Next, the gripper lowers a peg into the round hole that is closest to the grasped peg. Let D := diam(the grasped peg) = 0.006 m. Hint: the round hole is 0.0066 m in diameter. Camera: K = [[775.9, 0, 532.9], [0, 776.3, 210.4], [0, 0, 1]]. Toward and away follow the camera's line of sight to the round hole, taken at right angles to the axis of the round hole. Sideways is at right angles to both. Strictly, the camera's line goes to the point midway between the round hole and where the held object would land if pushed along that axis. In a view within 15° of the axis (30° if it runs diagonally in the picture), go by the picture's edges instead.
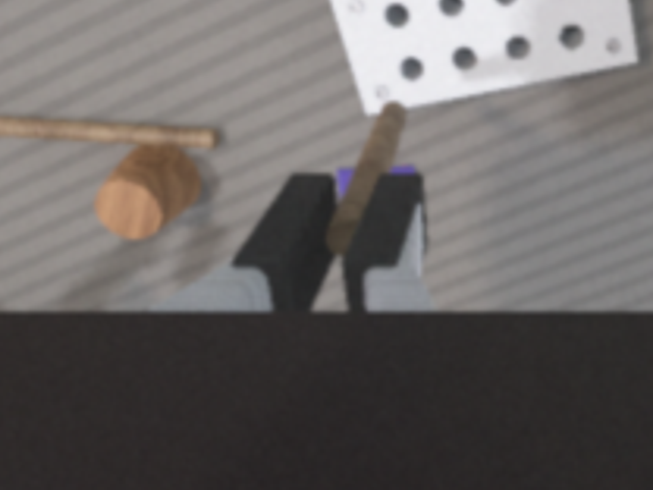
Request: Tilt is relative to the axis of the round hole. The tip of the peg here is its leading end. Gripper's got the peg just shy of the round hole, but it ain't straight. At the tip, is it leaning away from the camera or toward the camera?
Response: Away
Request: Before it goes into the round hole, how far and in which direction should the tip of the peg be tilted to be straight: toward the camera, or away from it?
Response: 7° toward the camera
